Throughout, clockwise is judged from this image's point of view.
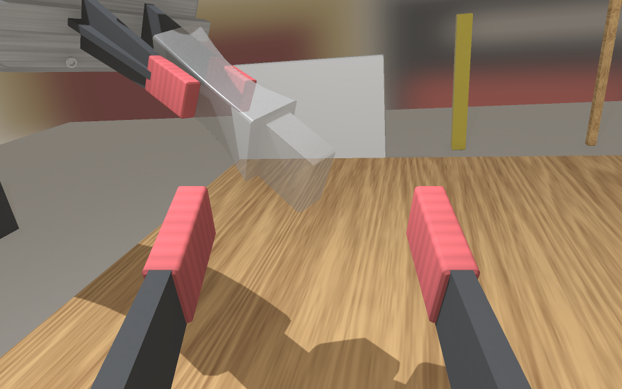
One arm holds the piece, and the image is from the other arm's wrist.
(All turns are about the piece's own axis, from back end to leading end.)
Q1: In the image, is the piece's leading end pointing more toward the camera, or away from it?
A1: Toward
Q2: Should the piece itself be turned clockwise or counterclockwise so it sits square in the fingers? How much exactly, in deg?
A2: 18° clockwise
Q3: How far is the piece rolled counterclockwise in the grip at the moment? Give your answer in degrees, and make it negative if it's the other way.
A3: +18
